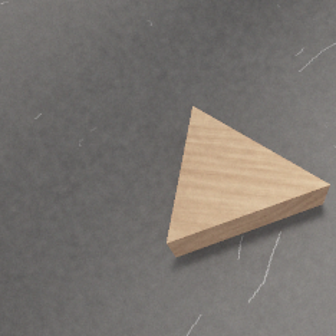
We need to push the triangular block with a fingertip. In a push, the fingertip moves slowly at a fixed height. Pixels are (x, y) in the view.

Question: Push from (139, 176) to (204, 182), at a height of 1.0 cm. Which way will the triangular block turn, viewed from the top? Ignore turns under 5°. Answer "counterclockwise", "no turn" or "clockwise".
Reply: no turn
